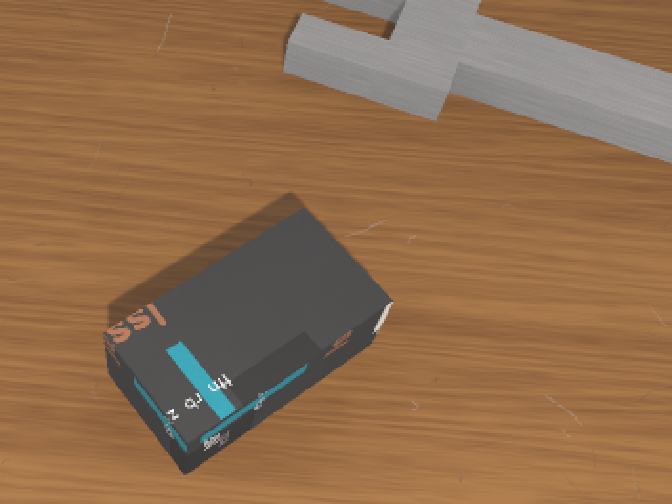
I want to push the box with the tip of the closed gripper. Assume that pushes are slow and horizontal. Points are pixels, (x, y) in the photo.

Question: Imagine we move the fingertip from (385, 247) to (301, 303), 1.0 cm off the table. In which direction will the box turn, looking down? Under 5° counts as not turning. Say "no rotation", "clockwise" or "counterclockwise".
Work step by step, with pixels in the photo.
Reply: In the photo, it goes mostly left.
The center of mass is at (245, 338). Projected to the push's height, it's at (244, 343).
The push's line passes through the center of mass.
Pushing left, through the center of mass, slides it with almost no turn.
Answer: no rotation
